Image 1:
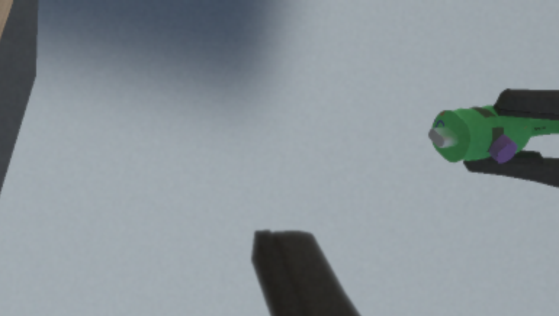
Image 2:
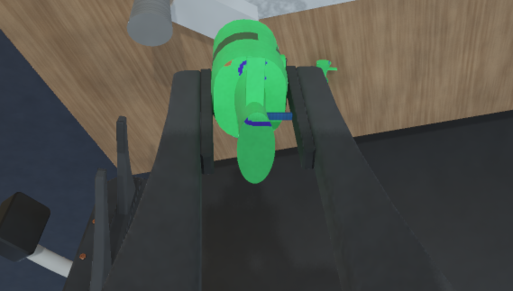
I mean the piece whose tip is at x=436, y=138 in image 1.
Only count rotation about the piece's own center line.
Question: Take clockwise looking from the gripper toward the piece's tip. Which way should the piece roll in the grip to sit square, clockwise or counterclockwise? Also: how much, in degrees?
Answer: Counterclockwise, 3°

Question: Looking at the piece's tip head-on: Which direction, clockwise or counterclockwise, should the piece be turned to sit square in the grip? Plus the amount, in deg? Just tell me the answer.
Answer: Clockwise, 3°

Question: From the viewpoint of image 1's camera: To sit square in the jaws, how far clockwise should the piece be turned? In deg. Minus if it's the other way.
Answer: 3
